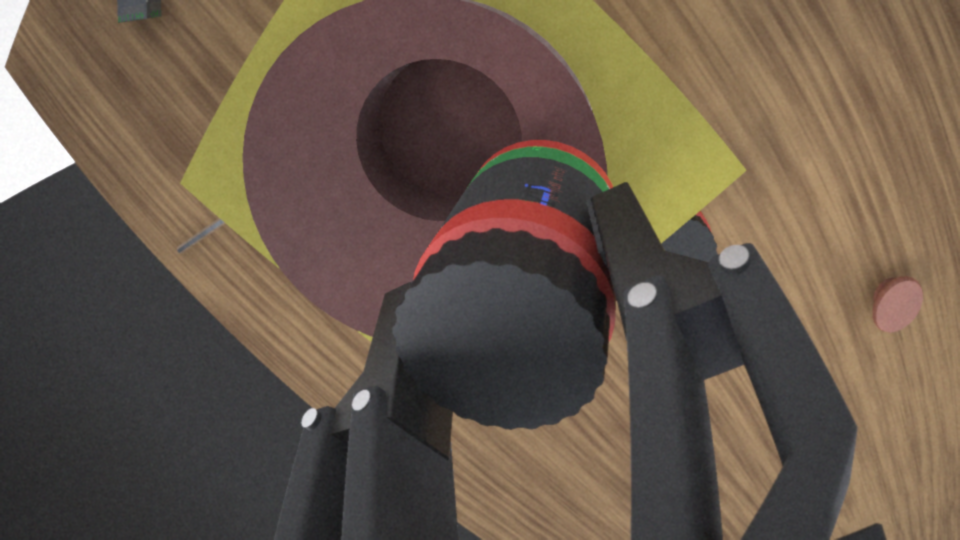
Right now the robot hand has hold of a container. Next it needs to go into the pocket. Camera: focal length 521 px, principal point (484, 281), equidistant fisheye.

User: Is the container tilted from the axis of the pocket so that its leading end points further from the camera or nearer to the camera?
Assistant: nearer
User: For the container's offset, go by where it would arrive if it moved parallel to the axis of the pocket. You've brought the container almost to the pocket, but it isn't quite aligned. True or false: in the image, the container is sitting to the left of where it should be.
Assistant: False
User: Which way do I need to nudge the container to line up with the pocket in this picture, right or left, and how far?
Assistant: Left, 35.8 mm
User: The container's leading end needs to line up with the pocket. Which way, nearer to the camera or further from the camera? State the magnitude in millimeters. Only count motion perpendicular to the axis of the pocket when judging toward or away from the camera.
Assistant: 4.4 mm nearer
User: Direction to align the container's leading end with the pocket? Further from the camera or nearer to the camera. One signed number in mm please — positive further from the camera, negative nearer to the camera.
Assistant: -4.4
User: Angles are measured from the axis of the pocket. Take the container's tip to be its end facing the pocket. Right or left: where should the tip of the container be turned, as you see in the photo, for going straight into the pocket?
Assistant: left
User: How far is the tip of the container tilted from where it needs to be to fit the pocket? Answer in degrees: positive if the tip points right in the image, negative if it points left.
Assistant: +5°
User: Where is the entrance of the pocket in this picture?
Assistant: (436, 143)
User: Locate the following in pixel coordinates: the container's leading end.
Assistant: (543, 209)
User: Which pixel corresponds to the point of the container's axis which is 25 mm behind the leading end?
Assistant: (529, 252)
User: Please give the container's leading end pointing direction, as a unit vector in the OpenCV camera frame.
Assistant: [0.23, -0.54, 0.81]
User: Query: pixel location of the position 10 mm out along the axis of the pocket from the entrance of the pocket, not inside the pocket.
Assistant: (429, 152)
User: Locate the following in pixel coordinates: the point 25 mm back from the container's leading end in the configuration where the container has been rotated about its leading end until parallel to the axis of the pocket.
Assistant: (541, 247)
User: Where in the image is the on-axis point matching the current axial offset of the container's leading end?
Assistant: (429, 151)
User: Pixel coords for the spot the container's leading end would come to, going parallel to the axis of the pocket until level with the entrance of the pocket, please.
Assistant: (544, 198)
